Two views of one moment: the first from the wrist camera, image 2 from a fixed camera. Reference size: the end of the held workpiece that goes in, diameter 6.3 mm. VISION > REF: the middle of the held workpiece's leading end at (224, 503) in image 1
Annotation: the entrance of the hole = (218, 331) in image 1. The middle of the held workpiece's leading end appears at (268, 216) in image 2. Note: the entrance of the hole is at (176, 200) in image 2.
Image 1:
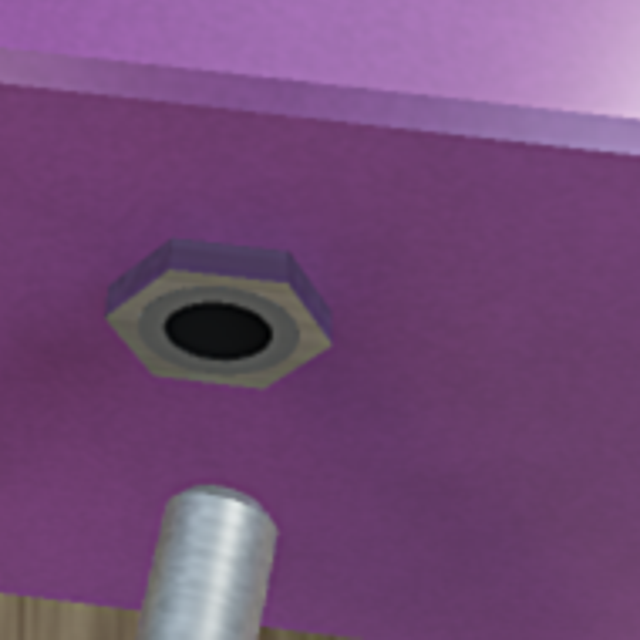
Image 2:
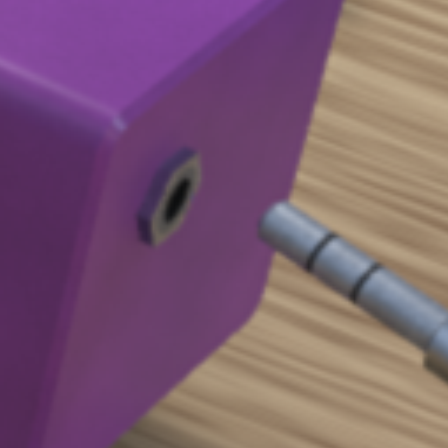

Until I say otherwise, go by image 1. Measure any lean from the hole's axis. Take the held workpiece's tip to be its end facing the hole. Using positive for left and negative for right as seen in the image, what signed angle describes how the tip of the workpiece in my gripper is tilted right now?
-9°

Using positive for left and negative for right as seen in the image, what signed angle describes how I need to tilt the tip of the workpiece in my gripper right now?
9°

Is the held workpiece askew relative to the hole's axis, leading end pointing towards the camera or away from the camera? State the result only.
Towards

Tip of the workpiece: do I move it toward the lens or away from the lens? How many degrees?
Away from the lens, 5°

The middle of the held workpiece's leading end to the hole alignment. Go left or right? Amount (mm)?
0.9 mm left

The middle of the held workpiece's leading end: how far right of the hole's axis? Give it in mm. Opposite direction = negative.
+0.9

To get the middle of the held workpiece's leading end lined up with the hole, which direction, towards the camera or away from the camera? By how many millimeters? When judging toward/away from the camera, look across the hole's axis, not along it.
3.2 mm away
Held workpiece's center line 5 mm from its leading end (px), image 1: (206, 591)
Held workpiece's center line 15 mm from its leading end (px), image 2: (356, 277)
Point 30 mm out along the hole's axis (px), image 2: (374, 290)
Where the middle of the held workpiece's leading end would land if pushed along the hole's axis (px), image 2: (183, 178)
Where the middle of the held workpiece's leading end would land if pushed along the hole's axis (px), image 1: (233, 303)
